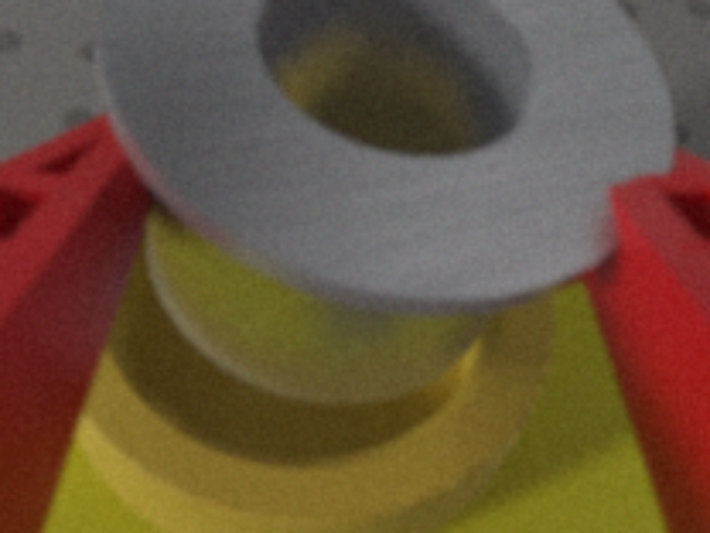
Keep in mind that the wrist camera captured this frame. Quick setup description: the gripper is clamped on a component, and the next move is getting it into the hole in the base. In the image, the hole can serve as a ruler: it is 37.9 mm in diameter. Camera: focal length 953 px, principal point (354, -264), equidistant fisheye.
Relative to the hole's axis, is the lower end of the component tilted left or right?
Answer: left

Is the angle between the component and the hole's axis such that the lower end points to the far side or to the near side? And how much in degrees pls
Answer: 1° to the near side

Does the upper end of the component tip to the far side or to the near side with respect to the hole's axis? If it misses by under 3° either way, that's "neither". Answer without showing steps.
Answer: neither

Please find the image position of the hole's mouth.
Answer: (301, 286)

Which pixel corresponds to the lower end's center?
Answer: (324, 249)

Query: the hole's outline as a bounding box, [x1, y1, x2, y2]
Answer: [113, 151, 487, 451]

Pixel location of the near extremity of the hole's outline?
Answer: (281, 450)

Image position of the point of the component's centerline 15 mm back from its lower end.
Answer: (361, 153)

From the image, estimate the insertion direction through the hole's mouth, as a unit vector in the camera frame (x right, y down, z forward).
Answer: [-0.09, 0.90, 0.42]

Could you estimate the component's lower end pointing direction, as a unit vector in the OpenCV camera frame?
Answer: [-0.22, 0.89, 0.40]

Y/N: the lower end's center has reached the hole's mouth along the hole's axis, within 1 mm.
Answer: no

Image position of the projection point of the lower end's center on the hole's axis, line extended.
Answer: (305, 247)

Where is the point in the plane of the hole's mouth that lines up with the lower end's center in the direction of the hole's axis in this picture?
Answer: (319, 288)
